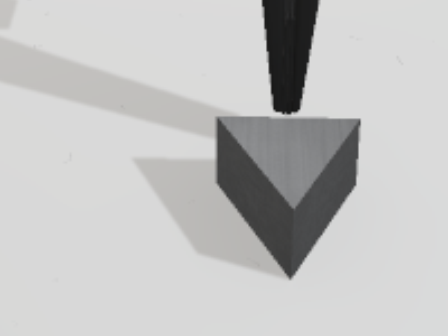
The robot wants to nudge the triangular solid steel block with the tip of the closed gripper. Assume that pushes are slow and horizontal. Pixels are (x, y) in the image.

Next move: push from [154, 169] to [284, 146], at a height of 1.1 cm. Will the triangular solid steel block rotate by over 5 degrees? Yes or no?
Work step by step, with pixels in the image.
In the image, it goes mostly right.
The center of mass is at [288, 180].
The push's line passes above the center of mass.
Pushing right, above the center of mass, turns it clockwise.
Answer: Yes
